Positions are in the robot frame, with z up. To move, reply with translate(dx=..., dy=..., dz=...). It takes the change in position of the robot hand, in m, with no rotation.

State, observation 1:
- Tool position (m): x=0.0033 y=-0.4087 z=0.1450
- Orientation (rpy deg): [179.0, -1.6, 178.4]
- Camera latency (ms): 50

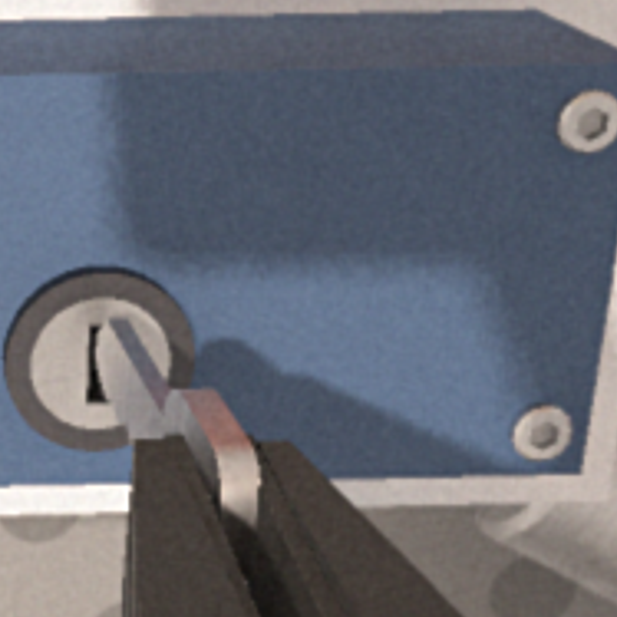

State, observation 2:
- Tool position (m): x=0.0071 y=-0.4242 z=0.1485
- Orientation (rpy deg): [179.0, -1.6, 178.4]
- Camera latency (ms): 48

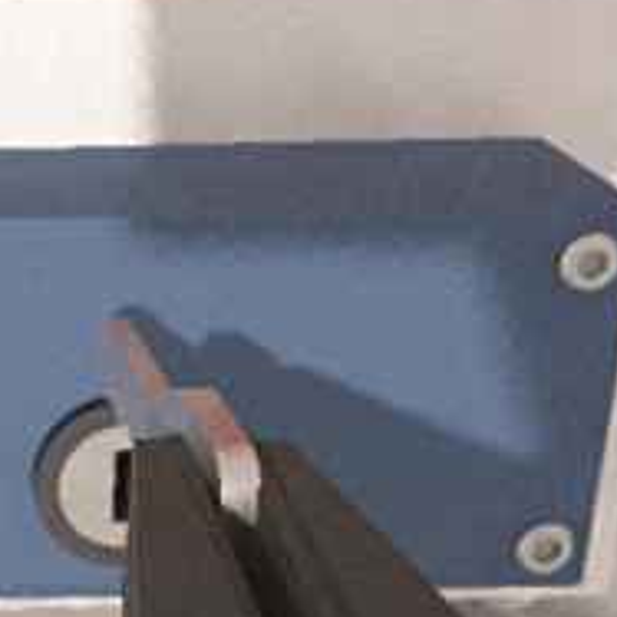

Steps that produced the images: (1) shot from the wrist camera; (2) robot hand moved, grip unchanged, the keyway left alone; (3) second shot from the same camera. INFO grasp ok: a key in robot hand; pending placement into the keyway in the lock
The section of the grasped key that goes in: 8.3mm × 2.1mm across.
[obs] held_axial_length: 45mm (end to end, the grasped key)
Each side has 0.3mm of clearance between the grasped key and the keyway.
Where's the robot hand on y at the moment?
-0.4242 m
